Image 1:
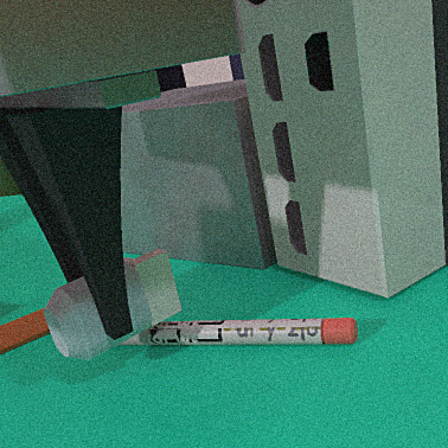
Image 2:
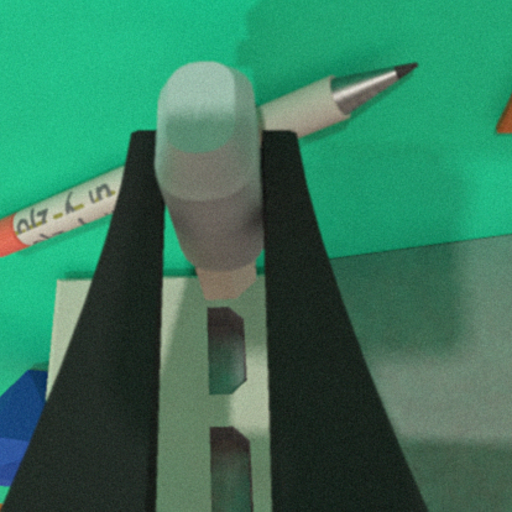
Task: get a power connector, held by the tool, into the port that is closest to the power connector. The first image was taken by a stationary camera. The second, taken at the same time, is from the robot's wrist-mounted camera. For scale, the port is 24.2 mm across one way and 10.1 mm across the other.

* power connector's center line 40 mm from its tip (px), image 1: (69, 326)
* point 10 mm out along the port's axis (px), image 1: (277, 235)

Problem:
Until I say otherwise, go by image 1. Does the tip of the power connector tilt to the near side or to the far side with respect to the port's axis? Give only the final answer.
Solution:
far side

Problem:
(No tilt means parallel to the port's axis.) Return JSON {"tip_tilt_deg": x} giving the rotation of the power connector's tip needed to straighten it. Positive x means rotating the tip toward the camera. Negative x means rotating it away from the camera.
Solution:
{"tip_tilt_deg": 6}
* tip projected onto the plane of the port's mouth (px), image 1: (294, 224)
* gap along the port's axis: 63.6 mm
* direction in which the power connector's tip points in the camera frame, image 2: [0.12, 0.56, 0.82]
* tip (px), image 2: (230, 243)

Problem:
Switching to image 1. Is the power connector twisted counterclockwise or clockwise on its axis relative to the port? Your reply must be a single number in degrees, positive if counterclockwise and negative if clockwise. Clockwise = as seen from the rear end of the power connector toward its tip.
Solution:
-1
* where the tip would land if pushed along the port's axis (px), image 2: (226, 354)
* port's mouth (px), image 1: (295, 227)

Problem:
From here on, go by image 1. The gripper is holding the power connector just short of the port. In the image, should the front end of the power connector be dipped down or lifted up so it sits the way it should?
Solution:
down

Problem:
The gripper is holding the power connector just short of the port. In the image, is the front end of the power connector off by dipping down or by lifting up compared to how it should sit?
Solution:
up
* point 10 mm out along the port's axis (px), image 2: (227, 335)
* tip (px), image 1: (167, 278)
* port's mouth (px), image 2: (226, 349)
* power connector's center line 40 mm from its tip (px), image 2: (204, 124)
